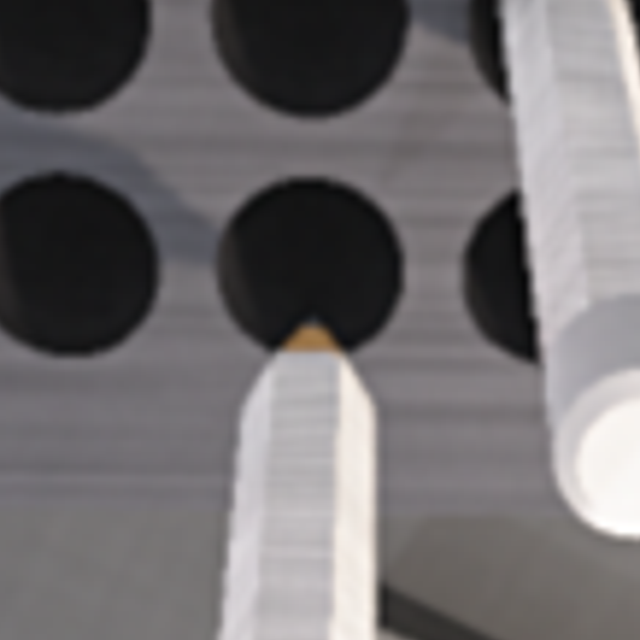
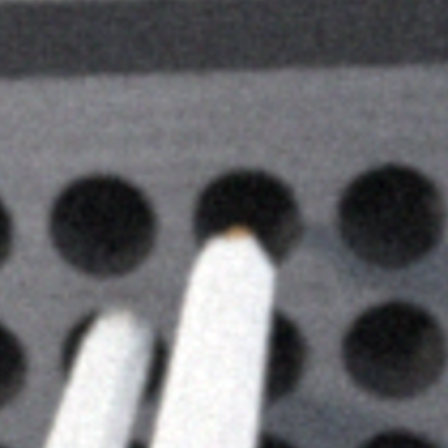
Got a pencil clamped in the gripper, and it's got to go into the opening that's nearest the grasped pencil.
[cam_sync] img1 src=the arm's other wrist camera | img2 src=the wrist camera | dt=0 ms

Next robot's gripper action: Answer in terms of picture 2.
It's lined up and straight, so slide it straight in.
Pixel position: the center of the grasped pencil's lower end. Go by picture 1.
(313, 326)
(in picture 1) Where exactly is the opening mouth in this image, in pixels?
(310, 270)
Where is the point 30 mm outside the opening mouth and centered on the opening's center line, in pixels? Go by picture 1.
(300, 461)
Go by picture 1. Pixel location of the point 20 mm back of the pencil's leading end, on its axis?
(306, 455)
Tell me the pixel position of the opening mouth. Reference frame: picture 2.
(247, 221)
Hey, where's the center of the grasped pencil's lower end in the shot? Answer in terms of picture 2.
(240, 230)
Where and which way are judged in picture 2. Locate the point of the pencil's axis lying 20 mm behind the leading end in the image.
(229, 296)
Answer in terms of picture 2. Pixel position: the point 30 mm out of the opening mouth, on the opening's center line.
(230, 320)
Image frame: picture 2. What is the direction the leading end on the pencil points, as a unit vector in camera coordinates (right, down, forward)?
[0.00, -0.33, 0.95]
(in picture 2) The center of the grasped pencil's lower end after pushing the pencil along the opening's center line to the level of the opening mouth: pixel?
(244, 211)
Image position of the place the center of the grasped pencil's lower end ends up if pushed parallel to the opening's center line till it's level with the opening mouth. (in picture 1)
(314, 288)
